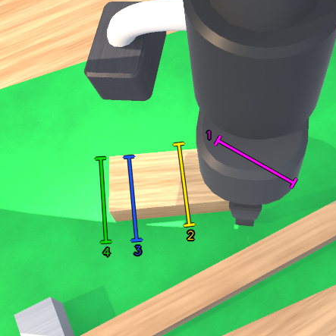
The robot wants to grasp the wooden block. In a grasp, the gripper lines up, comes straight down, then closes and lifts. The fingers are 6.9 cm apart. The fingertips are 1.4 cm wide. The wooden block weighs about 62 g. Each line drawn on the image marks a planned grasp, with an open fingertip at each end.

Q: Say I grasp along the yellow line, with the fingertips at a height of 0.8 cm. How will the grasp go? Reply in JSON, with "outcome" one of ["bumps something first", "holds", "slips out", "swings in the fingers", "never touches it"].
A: {"outcome": "holds"}
